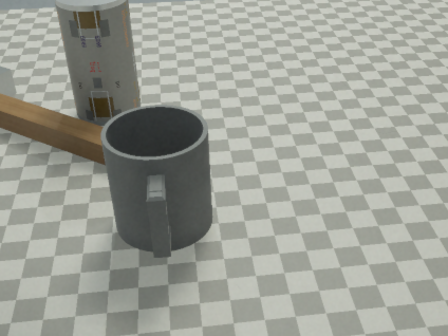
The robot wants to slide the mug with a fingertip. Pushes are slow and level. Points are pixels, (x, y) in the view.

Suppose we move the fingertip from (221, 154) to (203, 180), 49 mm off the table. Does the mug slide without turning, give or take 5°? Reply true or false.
false
